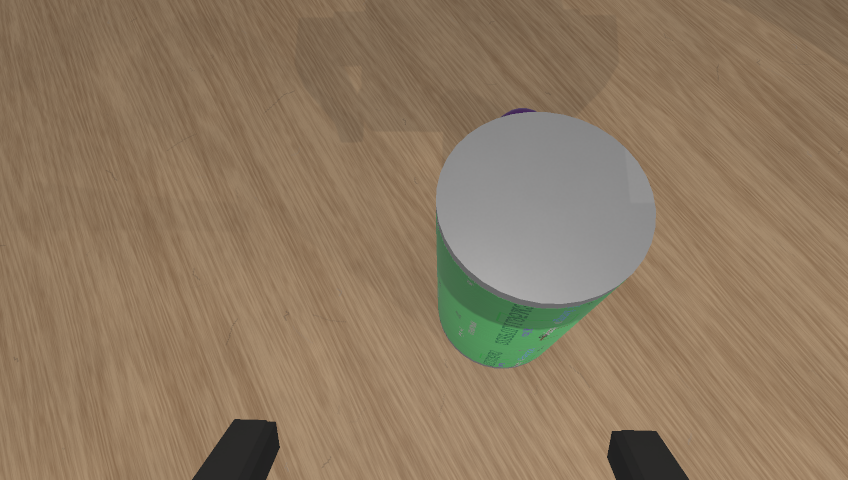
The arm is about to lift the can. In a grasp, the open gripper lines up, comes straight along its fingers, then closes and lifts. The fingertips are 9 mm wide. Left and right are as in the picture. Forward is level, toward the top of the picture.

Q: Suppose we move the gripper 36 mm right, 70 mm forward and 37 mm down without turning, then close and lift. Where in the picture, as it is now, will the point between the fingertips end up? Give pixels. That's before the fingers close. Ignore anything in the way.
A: [530, 248]

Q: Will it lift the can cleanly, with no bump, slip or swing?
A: Yes

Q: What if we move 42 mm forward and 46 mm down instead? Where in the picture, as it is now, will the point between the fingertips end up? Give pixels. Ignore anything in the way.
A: [439, 323]

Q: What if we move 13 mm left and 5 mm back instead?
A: [393, 458]

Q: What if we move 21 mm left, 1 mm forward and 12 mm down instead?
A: [369, 435]

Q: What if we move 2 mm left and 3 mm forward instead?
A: [434, 427]

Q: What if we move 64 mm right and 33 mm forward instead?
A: [659, 314]

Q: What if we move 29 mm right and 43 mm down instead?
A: [523, 439]

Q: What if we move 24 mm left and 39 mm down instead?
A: [373, 439]
